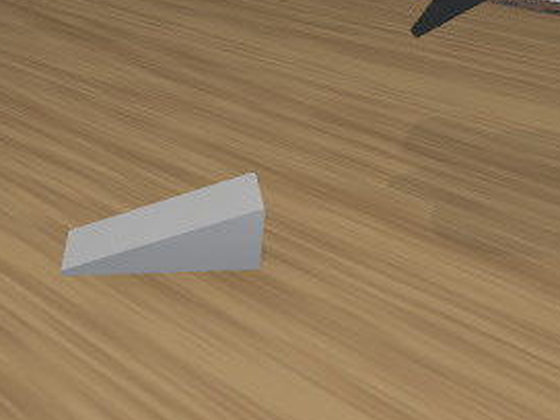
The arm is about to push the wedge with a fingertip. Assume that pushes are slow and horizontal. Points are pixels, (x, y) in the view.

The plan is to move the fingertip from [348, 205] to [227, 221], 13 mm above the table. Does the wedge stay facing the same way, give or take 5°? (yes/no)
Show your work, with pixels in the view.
In the view, it goes mostly left.
The center of mass is at [187, 232]. Projected to the push's height, it's at [187, 226].
The push's line passes through the center of mass.
Pushing left, through the center of mass, slides it with almost no turn.
Answer: yes
